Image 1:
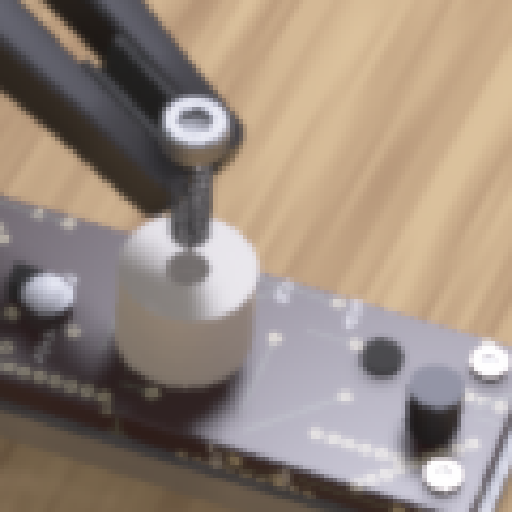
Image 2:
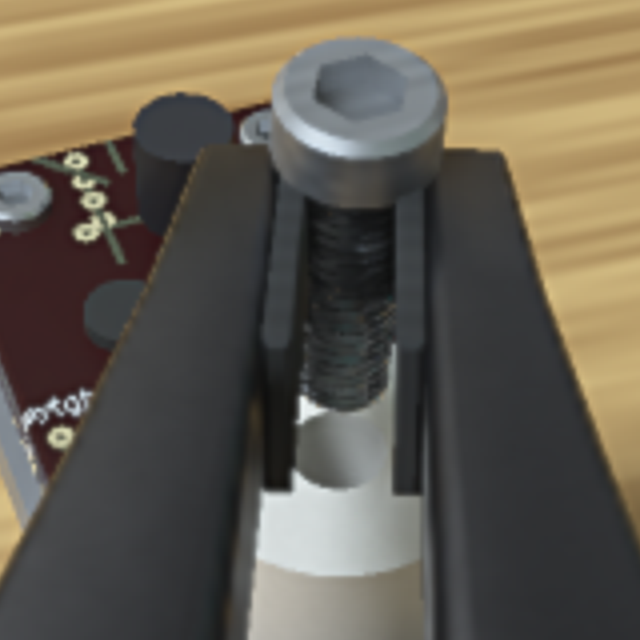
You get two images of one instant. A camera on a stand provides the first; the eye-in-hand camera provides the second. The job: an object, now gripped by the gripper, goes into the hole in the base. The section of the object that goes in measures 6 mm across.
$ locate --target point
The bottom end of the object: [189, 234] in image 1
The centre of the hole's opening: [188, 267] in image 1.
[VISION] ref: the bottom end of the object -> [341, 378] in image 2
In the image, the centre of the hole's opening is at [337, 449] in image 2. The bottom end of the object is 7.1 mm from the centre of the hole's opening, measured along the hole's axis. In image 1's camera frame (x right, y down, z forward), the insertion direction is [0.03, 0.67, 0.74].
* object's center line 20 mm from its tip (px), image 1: [194, 137]
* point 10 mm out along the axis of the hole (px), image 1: [191, 220]
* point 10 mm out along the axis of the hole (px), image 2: [343, 346]
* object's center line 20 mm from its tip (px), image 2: [357, 137]
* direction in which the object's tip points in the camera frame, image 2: [-0.07, 0.64, 0.77]
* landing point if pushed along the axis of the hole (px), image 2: [337, 450]
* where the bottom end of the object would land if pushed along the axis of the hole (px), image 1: [187, 267]
